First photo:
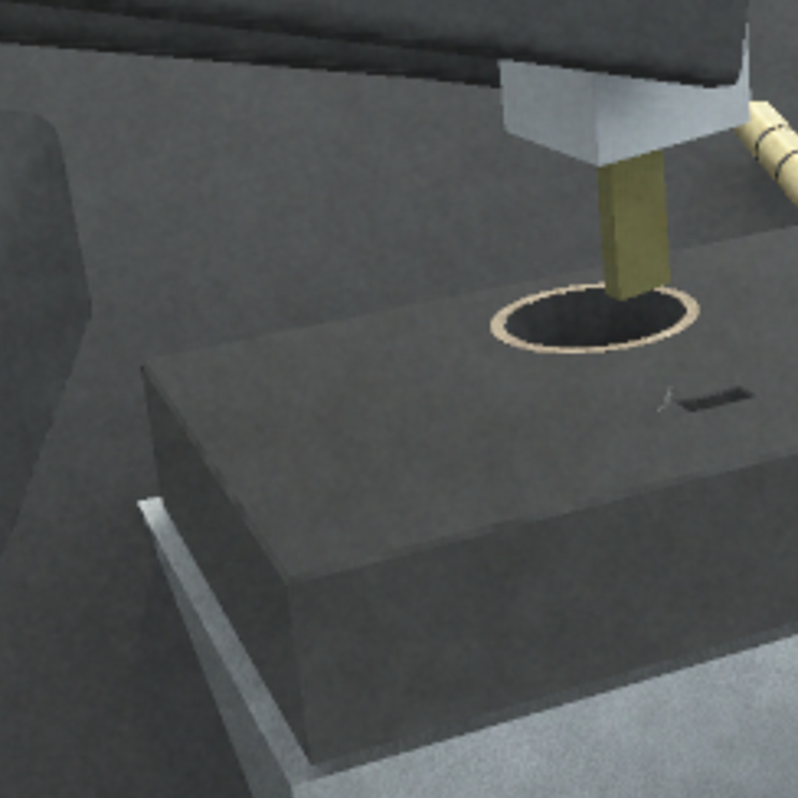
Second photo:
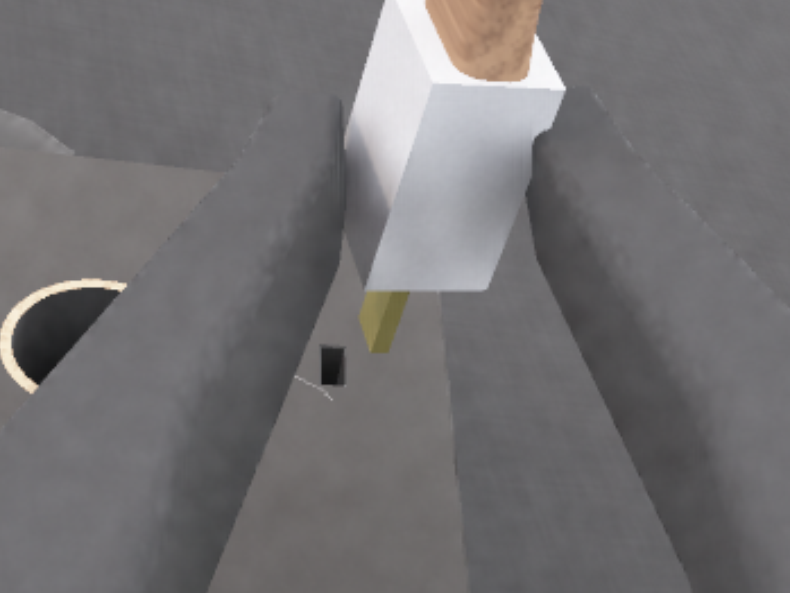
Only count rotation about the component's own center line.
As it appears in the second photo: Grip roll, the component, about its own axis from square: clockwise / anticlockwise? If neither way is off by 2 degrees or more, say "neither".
anticlockwise
